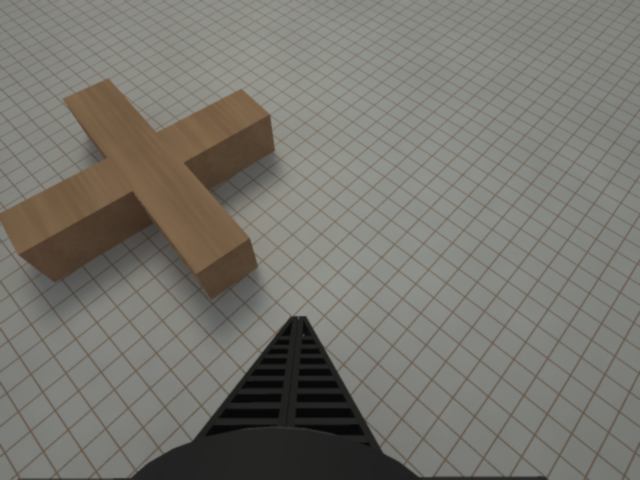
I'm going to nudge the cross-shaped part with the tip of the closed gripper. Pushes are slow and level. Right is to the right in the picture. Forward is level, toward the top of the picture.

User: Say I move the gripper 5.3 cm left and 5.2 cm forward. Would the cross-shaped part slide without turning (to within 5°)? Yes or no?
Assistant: Yes
